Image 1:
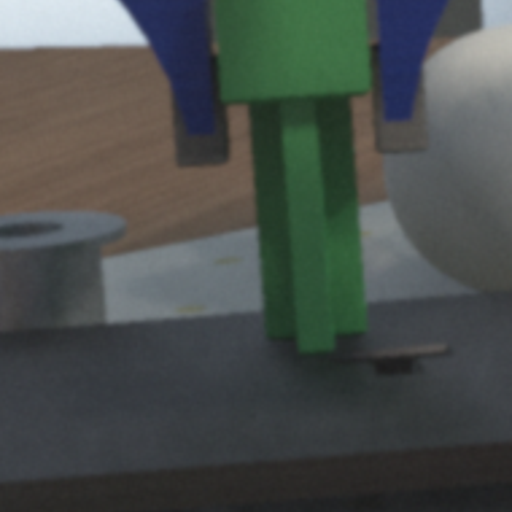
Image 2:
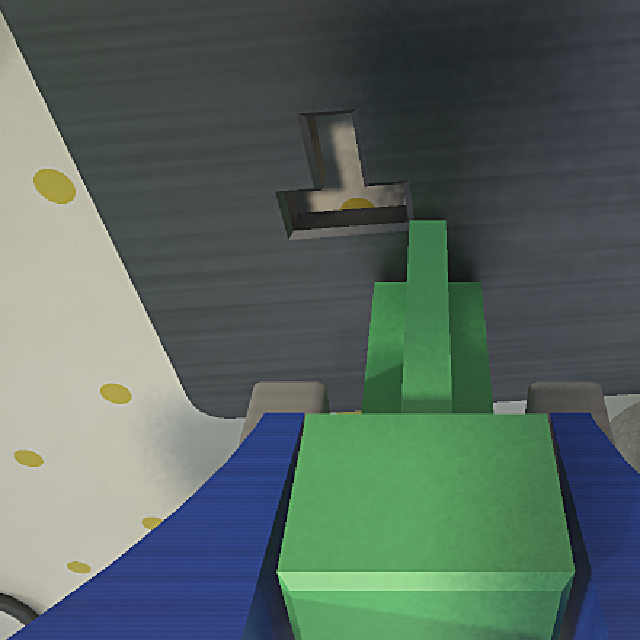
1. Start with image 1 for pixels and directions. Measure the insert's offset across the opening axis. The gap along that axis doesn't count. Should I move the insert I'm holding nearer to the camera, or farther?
I should move it nearer.
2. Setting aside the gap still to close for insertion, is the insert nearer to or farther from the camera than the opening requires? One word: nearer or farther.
farther
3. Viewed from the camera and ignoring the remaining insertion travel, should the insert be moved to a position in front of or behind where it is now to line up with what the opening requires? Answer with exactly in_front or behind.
in_front
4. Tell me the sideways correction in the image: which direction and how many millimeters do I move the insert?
Right, 12.0 mm
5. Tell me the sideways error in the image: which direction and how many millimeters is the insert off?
Left, 12.0 mm
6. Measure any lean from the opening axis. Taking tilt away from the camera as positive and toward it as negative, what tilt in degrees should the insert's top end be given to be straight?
+2°
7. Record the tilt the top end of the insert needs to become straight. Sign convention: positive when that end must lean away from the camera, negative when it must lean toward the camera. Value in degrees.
2°
